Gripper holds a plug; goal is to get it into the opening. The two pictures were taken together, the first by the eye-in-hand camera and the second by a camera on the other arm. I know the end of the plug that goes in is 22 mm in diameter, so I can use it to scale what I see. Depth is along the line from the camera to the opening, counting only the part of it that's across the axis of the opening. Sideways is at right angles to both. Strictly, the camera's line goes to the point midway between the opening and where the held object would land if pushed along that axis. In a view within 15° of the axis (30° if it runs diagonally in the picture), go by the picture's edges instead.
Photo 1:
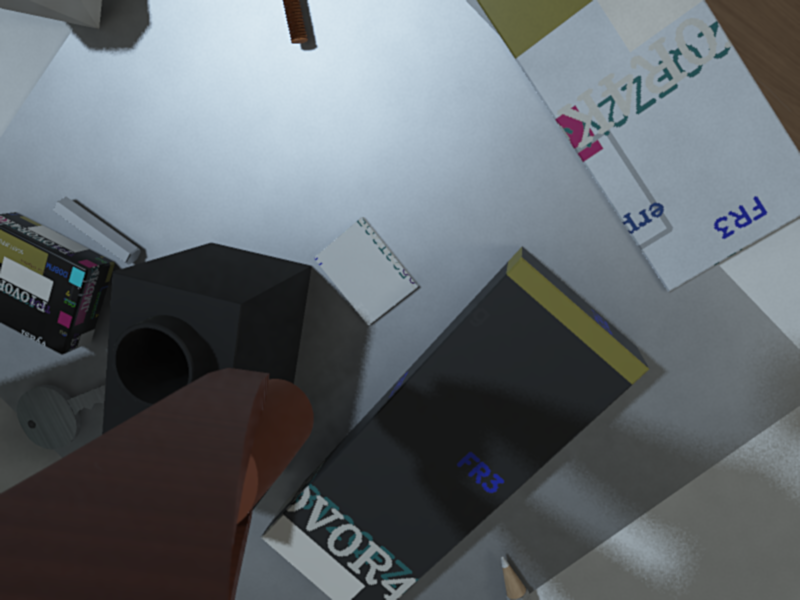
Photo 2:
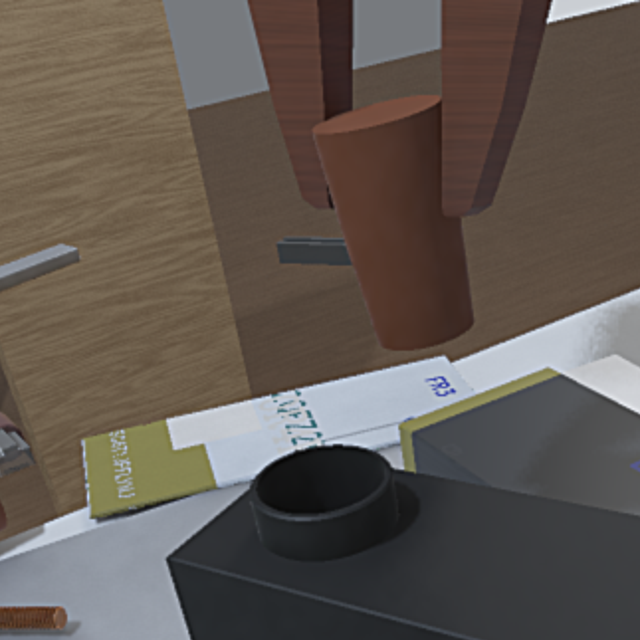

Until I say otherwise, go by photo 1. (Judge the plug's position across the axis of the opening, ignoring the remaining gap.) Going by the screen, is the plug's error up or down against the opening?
The error is down on the screen.
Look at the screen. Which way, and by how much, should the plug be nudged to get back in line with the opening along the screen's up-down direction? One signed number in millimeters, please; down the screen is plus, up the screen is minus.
-31 mm
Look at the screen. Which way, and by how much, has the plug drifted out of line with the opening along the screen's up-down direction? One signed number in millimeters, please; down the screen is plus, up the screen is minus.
+31 mm
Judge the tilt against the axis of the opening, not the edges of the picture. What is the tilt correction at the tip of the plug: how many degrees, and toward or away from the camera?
5° toward the camera
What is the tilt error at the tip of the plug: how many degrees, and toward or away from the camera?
5° away from the camera
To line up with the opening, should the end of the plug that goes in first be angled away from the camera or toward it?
toward
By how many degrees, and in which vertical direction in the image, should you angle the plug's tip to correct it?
5° up
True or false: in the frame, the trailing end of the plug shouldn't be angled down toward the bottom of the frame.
False
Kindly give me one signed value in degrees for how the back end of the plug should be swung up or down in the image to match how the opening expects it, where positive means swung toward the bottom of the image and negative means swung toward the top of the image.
+5°
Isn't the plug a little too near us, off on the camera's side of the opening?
Yes
